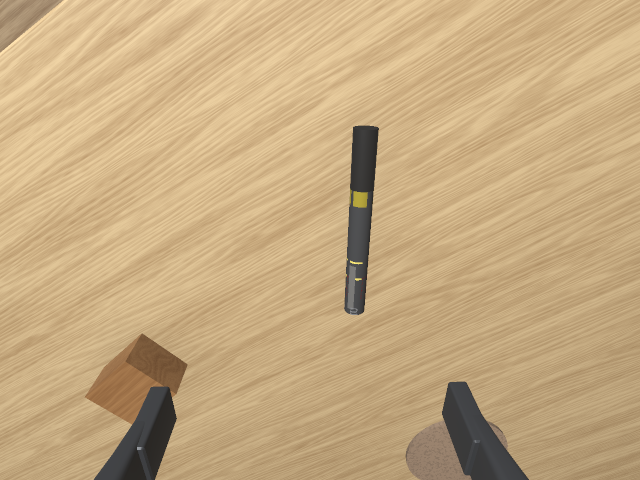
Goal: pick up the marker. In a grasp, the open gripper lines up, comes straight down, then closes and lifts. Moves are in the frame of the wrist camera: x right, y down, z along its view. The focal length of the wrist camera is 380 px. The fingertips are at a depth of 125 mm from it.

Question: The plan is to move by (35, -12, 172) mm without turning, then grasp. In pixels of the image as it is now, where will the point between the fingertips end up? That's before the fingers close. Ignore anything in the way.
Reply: (361, 292)

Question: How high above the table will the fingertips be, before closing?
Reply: 6 mm

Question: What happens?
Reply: It's held firmly, and lifts cleanly.

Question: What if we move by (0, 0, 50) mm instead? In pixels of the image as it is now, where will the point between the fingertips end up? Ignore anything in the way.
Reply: (313, 354)

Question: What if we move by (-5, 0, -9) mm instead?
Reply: (292, 413)

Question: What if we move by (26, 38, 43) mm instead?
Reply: (371, 446)

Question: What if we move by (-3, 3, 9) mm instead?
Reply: (303, 397)

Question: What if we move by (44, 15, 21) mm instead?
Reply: (426, 416)

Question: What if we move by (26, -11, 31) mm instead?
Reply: (376, 342)

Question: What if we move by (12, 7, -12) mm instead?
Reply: (351, 440)

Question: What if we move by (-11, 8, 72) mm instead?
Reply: (292, 356)
